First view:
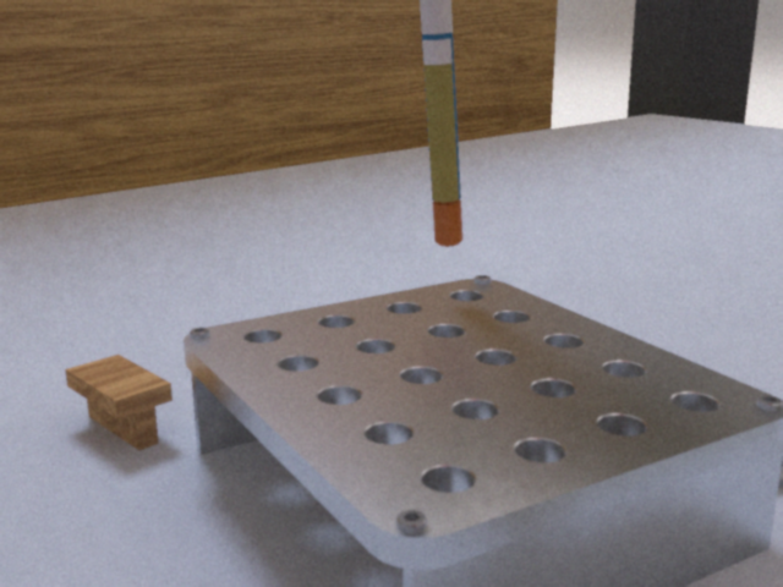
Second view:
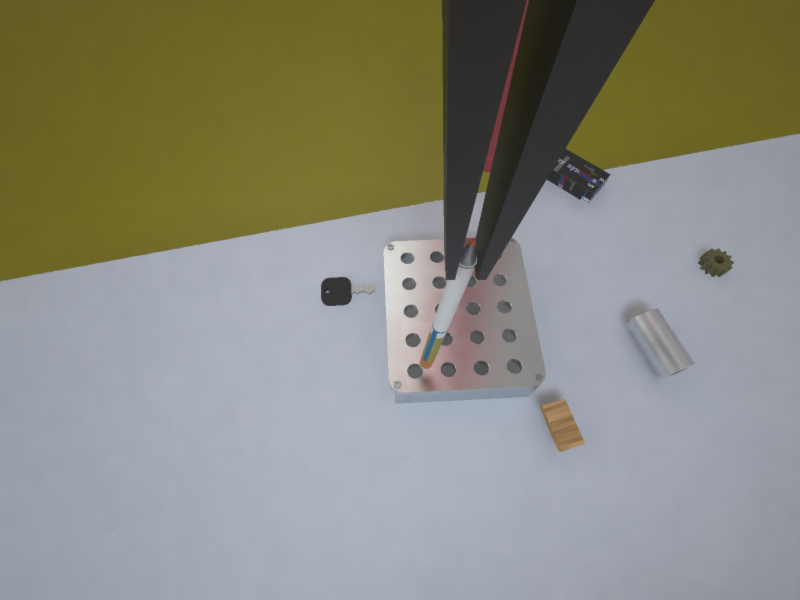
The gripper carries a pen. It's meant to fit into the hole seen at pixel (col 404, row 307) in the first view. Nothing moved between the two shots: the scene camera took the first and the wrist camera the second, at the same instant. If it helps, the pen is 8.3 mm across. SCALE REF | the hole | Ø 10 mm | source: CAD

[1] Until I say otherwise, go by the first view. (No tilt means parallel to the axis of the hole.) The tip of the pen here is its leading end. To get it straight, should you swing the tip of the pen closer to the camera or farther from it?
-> closer

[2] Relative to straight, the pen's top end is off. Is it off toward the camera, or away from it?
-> toward

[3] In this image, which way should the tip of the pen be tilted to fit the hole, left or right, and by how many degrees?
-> Left, 4 degrees

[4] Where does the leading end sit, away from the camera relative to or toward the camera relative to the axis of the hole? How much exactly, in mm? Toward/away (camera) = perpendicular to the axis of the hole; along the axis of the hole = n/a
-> Away, 9 mm
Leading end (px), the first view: (449, 243)
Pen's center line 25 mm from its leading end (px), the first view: (444, 158)
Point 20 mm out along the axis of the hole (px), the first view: (404, 240)
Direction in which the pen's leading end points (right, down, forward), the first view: [0.07, 0.94, 0.34]
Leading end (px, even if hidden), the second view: (426, 363)
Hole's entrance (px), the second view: (448, 369)
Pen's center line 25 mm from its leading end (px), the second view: (431, 348)
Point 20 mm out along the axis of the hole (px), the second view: (451, 359)
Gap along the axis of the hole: 17 mm
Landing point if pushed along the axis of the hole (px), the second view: (424, 371)
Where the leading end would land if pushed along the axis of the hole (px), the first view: (448, 298)
